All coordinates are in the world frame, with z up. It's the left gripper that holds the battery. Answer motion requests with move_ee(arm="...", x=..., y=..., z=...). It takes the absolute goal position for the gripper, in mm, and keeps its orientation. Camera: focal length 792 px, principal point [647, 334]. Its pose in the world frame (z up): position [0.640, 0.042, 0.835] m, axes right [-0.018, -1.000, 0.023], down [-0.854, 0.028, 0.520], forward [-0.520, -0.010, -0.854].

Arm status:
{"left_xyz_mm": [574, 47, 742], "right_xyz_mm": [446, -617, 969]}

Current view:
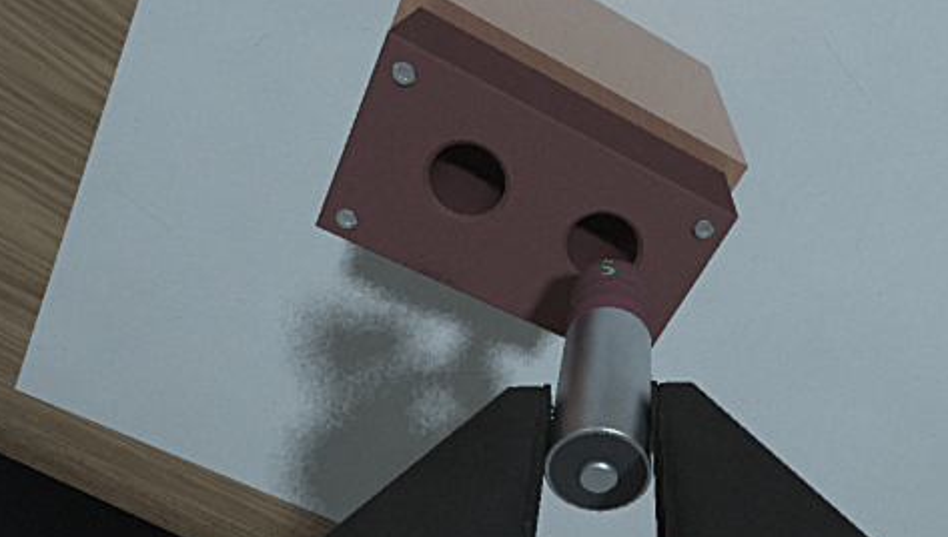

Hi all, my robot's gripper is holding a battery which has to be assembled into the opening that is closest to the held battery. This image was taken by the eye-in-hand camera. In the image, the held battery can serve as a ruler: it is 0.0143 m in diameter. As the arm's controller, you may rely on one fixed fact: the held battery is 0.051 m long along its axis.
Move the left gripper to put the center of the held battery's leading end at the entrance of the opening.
move_ee(arm="left", x=570, y=50, z=715)
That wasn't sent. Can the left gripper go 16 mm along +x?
move_ee(arm="left", x=590, y=47, z=742)
